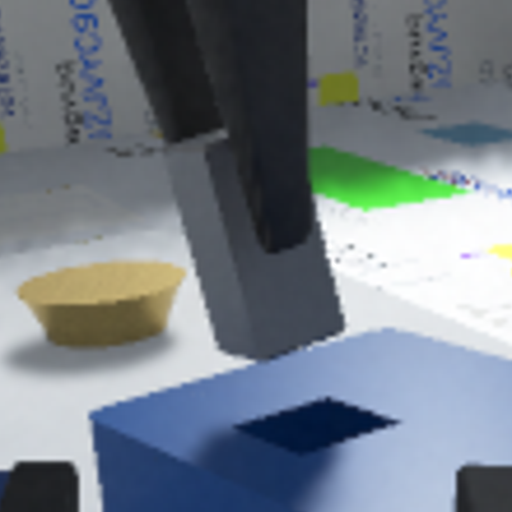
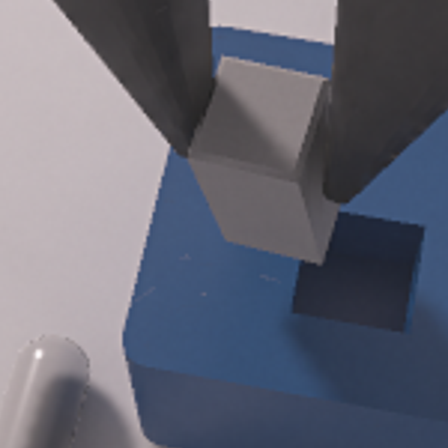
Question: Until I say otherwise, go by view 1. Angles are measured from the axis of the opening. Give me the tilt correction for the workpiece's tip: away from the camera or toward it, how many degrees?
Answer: Away from the camera, 3°

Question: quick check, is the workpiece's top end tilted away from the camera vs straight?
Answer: yes

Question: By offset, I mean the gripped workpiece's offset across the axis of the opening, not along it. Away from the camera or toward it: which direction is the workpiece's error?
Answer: Away from the camera.

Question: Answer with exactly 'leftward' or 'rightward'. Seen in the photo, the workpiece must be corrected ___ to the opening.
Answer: rightward

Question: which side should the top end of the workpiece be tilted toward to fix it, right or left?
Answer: right
